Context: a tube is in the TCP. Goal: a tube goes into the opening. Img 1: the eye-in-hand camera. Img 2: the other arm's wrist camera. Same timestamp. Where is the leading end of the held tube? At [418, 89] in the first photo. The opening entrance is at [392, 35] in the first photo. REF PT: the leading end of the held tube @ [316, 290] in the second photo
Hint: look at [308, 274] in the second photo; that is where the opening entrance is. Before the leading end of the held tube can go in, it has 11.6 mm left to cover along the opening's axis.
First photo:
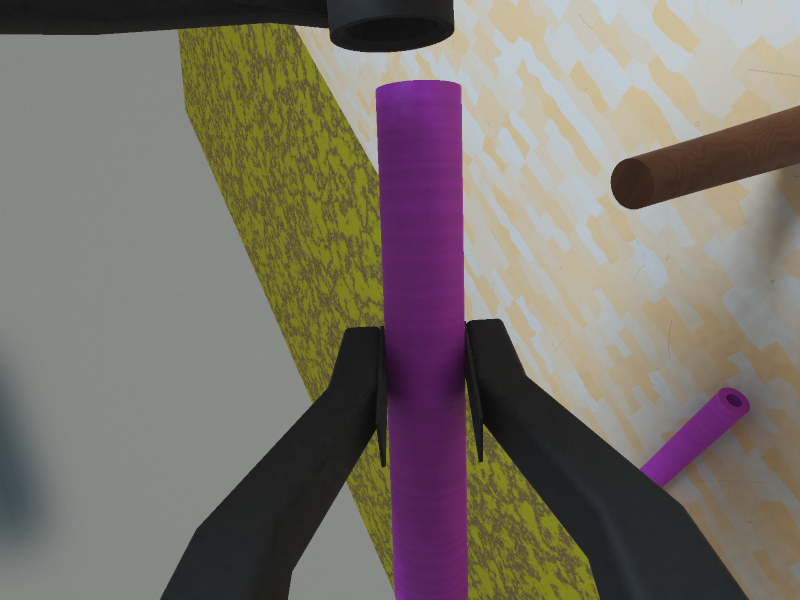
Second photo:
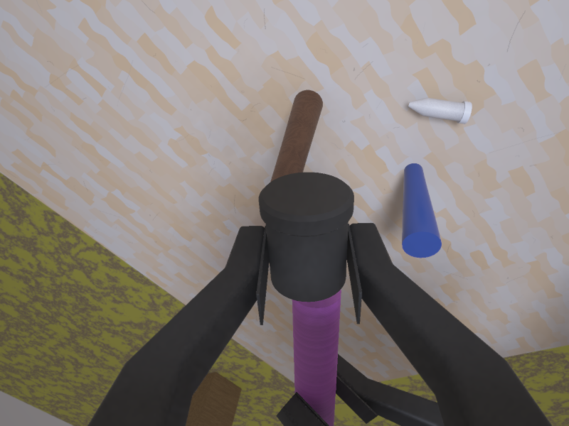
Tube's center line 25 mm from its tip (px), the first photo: [421, 203]
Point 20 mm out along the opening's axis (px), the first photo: [398, 130]
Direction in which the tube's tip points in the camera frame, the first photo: [-0.03, -0.99, -0.16]
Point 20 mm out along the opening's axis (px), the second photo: [309, 313]
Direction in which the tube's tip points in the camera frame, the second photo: [-0.03, -0.86, -0.50]
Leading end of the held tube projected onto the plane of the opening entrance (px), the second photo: [316, 267]
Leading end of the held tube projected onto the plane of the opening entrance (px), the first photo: [414, 33]
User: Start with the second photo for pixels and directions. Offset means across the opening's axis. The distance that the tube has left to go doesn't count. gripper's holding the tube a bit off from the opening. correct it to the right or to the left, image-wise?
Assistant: to the left
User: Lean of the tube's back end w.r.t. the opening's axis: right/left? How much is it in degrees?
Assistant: Left, 1°
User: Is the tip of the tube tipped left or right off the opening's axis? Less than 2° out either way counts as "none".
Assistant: none
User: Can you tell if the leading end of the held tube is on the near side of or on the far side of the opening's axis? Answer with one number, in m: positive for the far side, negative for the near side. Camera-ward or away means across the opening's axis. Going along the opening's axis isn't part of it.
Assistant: 0.004
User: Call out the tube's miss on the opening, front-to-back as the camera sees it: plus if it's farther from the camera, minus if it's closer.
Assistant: +4 mm
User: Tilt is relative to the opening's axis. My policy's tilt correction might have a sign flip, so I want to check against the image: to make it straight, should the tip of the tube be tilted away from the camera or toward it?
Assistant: The tip should be tilted toward the camera.
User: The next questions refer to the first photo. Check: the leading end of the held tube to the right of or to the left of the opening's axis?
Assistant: Right
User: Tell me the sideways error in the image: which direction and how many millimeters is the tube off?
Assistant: Right, 5 mm
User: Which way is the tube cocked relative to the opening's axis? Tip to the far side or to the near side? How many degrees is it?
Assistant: 0°
